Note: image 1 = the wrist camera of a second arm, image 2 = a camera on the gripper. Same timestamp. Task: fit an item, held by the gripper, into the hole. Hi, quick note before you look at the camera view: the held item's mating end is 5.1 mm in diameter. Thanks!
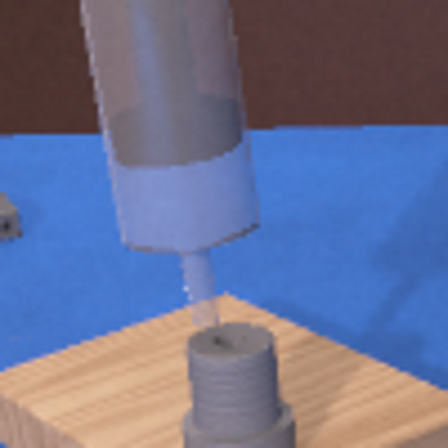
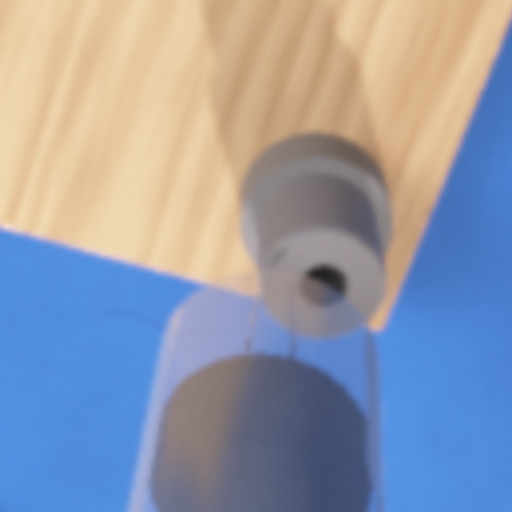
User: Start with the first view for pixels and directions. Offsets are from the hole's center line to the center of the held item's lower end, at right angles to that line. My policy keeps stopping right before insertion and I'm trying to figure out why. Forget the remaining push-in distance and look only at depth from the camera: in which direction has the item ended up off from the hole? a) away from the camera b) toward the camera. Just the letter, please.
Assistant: a
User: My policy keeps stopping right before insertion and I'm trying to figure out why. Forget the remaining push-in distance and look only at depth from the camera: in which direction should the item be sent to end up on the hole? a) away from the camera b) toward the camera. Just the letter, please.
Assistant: b
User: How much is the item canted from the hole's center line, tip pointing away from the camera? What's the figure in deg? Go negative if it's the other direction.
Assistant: -2.6
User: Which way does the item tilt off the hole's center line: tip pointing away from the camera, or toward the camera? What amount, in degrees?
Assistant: toward, 2.6°
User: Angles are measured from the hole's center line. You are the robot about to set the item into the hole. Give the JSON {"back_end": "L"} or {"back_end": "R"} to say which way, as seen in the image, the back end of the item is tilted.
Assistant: {"back_end": "L"}
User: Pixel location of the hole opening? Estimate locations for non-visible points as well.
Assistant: (230, 339)
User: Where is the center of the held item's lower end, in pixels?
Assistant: (206, 322)
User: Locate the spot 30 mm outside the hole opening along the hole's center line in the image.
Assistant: (212, 160)
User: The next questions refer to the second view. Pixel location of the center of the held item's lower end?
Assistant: (275, 285)
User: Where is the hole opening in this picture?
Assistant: (323, 285)
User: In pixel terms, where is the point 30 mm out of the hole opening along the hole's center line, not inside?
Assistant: (342, 449)
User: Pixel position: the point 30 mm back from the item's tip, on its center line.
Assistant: (262, 450)
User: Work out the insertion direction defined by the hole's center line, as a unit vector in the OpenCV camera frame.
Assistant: [0.02, -0.36, 0.93]
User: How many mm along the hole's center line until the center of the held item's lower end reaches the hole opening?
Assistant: 1.6 mm
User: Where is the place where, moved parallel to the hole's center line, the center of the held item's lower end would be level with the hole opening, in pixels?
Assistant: (275, 278)
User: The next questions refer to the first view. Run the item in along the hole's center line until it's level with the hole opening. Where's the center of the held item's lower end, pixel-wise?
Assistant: (207, 331)
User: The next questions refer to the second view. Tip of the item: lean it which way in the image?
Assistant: Left
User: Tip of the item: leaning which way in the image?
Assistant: Right
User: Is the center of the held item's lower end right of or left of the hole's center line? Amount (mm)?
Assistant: left, 5.2 mm
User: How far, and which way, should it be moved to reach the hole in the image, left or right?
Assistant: 5.2 mm right
